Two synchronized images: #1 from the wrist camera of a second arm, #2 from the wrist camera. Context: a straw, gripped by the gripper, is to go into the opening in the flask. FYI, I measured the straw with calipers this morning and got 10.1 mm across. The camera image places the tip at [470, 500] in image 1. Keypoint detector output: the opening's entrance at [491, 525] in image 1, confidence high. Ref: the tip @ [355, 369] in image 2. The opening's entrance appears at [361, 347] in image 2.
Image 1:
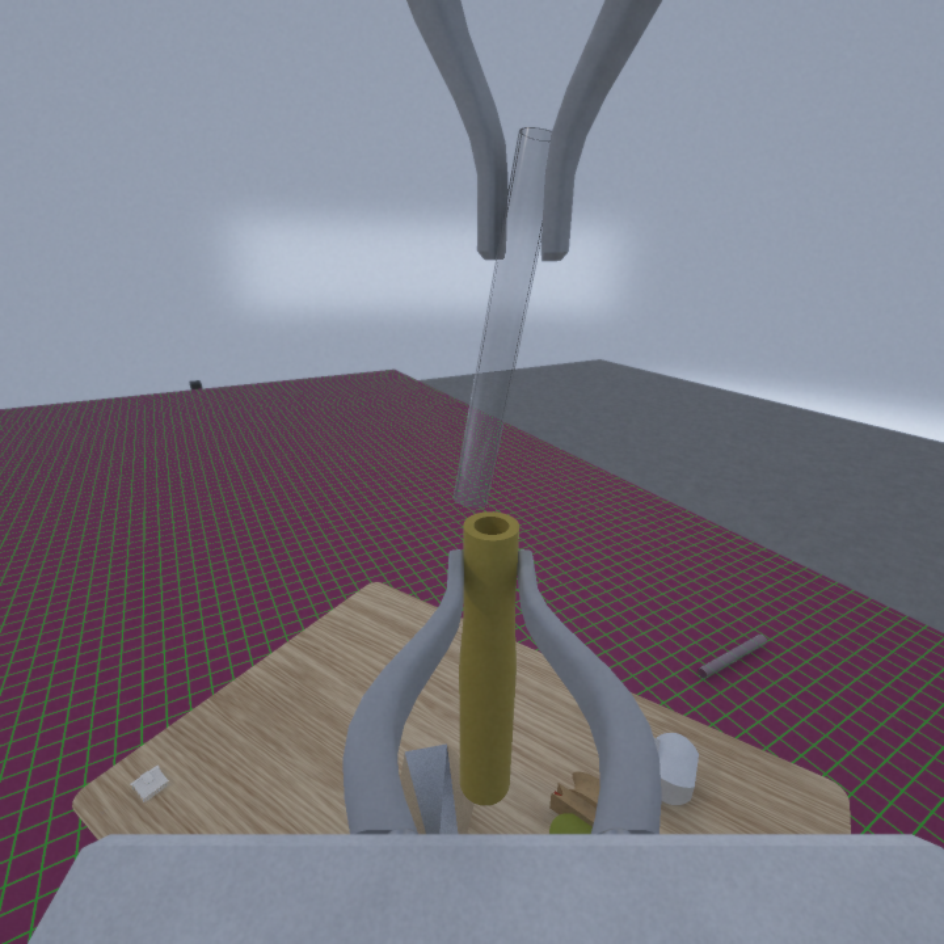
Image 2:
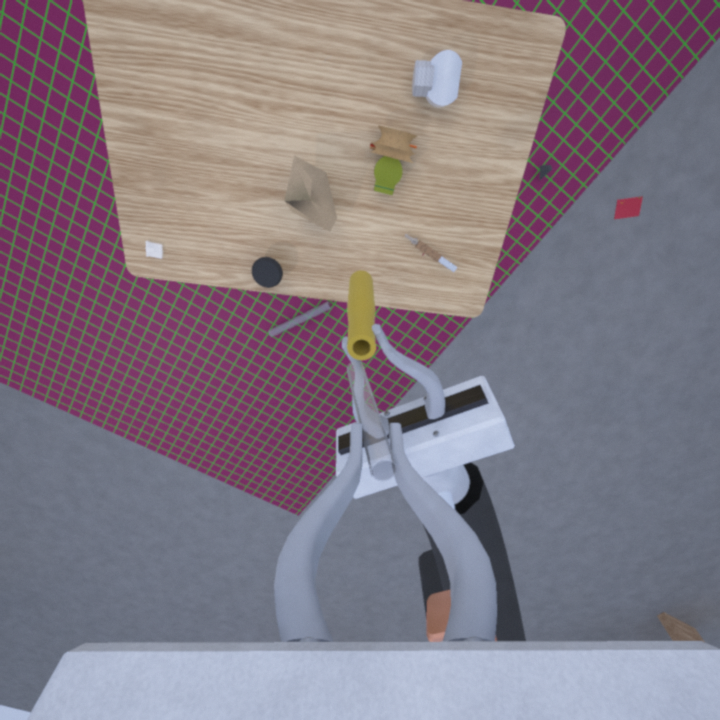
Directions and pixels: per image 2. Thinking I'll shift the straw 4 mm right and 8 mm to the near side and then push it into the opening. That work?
No. Swing the straw's rear end 7 degrees left and 8 degrees to the far side, pivoting on its tip. Then make that move, and guide it straight in.
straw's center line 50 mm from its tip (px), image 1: [504, 325]
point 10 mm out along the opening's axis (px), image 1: [492, 497]
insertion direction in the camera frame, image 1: [-0.01, 0.91, 0.42]
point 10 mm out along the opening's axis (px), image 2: [361, 355]
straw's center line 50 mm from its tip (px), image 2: [367, 412]
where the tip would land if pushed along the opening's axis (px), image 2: [355, 359]
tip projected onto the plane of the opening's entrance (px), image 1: [470, 534]
